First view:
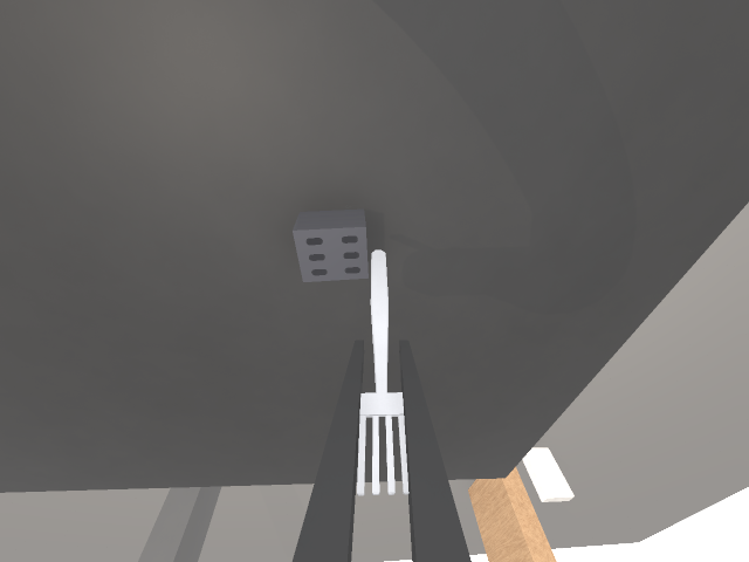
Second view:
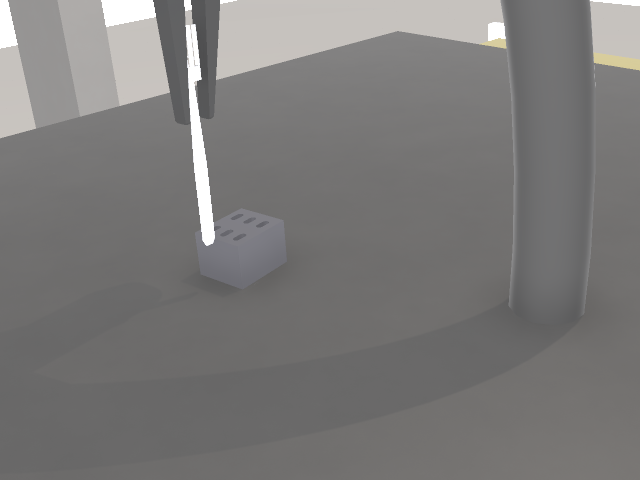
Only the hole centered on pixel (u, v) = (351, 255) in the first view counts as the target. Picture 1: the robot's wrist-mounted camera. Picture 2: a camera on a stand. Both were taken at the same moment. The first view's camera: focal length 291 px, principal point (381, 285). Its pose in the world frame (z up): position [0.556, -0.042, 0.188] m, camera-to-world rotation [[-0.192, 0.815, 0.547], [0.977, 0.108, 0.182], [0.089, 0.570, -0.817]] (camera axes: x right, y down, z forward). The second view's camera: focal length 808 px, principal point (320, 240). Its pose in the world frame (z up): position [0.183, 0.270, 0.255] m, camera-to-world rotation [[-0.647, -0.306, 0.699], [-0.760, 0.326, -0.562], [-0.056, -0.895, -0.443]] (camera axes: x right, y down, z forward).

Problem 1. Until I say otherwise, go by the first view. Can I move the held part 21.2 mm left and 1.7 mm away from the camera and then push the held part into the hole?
No. Tilt the held part's tail end 4° right and 3° towards the camera, pivoting on its leading end. Then make that move, and slide it straight in.
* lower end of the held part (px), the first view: (378, 251)
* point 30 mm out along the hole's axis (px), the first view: (351, 276)
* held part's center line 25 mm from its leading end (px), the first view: (378, 270)
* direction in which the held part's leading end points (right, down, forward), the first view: [-0.02, -0.62, 0.79]
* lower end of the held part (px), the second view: (209, 243)
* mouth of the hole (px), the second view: (226, 233)
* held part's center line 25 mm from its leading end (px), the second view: (205, 212)
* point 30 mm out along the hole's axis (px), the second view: (222, 197)
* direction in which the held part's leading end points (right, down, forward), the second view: [0.06, 0.93, 0.36]
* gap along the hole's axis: 0.4 mm
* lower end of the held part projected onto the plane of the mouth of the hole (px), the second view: (209, 244)
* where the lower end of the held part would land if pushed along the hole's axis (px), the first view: (378, 251)
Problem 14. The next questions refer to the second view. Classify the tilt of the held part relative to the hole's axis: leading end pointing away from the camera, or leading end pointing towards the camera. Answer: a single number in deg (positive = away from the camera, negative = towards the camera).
-5
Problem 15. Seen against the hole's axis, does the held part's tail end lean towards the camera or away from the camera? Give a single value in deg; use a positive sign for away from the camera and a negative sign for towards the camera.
+5
